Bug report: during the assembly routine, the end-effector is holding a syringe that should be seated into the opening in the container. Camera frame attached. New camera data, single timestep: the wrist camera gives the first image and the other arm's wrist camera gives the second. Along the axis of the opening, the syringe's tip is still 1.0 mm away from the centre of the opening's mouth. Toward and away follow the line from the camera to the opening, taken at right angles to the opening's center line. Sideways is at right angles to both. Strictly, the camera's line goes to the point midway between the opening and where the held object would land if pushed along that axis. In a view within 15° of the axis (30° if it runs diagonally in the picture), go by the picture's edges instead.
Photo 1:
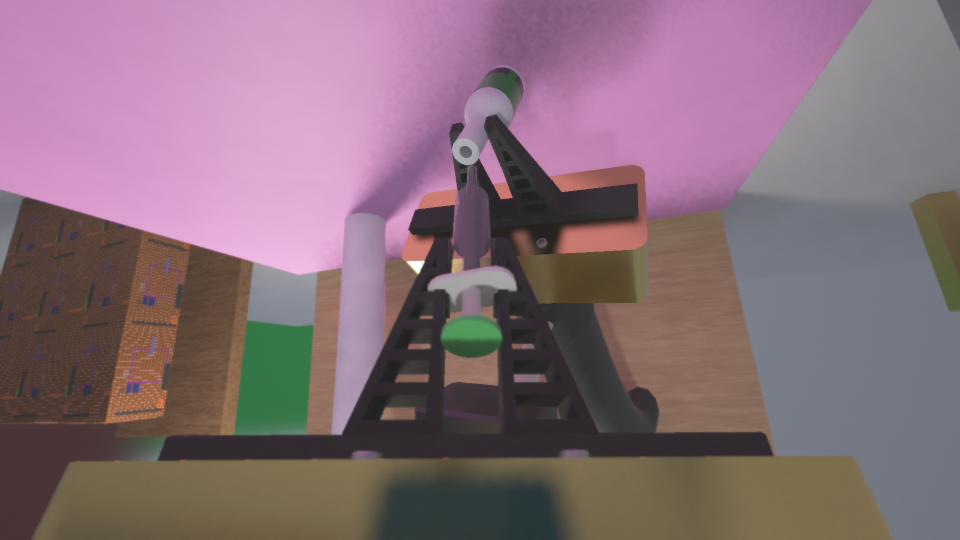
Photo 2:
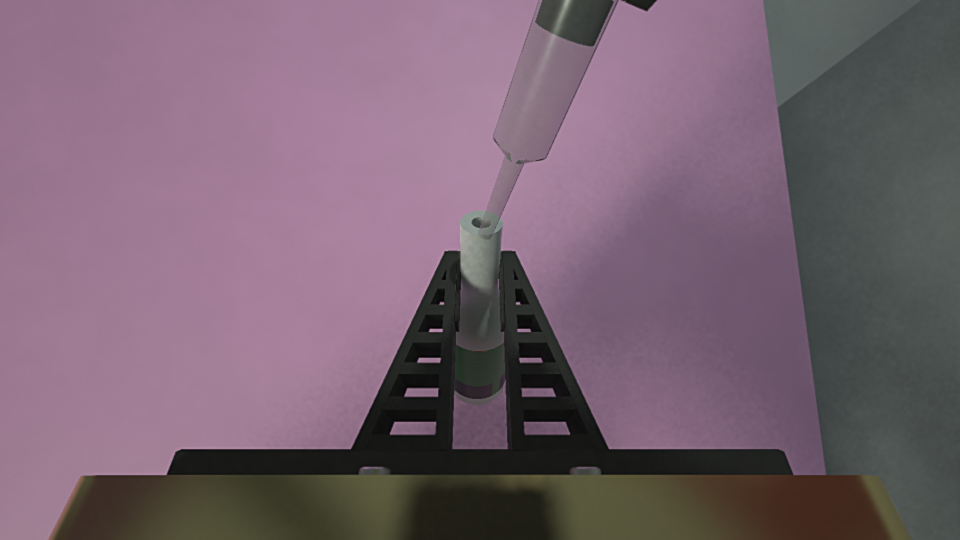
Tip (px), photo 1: (472, 168)
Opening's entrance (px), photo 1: (465, 152)
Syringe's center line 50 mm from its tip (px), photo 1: (471, 248)
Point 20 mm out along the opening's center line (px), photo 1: (449, 178)
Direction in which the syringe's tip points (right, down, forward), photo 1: [-0.01, -0.67, 0.75]
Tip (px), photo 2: (484, 234)
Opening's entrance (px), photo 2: (481, 222)
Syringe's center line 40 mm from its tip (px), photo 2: (557, 52)
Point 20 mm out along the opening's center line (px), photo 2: (483, 145)
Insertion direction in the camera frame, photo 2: [-0.02, 0.75, 0.67]
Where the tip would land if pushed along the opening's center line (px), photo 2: (484, 238)
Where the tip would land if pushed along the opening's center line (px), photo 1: (472, 167)
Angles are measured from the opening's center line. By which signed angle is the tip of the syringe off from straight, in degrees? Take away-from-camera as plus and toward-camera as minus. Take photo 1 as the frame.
+10°
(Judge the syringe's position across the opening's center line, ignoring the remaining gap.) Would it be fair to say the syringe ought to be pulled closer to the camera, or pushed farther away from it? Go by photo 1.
pulled
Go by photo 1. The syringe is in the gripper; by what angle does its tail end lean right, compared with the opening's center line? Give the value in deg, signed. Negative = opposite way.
+12
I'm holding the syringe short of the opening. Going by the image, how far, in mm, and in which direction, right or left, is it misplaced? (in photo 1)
5.2 mm, right
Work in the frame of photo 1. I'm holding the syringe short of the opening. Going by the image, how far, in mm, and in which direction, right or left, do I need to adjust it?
5.2 mm, left
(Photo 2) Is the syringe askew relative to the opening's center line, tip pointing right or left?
Left
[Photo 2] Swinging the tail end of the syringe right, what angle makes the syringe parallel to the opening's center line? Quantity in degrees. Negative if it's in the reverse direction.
-16
